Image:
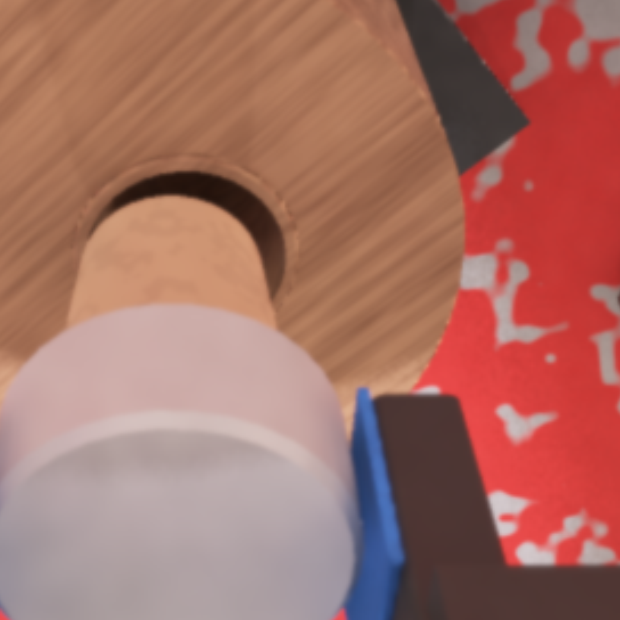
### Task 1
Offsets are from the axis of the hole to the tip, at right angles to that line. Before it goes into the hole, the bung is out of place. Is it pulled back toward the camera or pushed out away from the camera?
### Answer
Pulled back
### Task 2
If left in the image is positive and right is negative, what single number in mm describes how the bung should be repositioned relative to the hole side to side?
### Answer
-1.8 mm
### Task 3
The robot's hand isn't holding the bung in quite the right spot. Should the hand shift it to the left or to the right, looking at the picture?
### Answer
It should shift it to the right.
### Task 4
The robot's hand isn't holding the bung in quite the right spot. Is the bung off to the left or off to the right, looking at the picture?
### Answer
It's off to the left.
